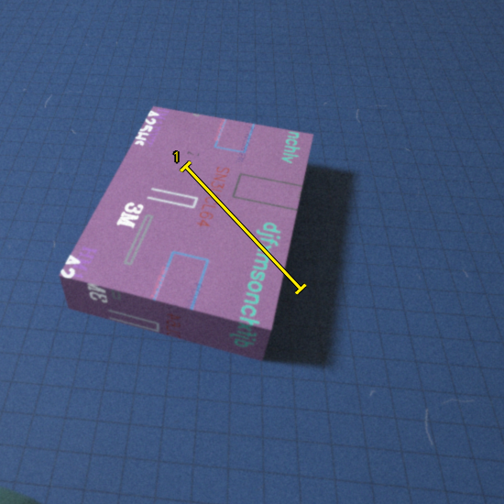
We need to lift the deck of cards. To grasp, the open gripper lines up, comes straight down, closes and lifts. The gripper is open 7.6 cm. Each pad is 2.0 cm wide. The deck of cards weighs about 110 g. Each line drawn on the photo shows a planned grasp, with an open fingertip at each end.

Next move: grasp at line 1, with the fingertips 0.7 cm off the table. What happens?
A finger hits the deck of cards on the way in.
